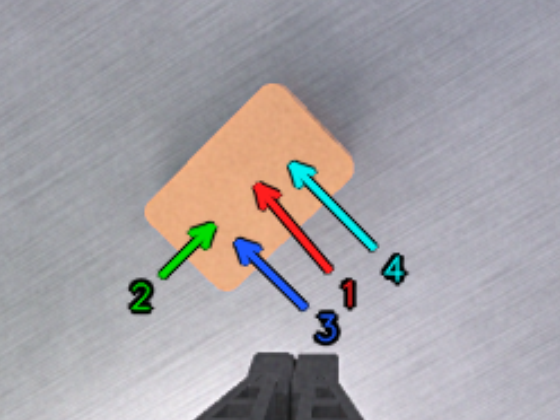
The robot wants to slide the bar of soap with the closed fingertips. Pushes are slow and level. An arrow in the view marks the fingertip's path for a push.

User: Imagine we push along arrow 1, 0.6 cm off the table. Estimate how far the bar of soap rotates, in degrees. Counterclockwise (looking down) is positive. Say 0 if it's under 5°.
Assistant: 0
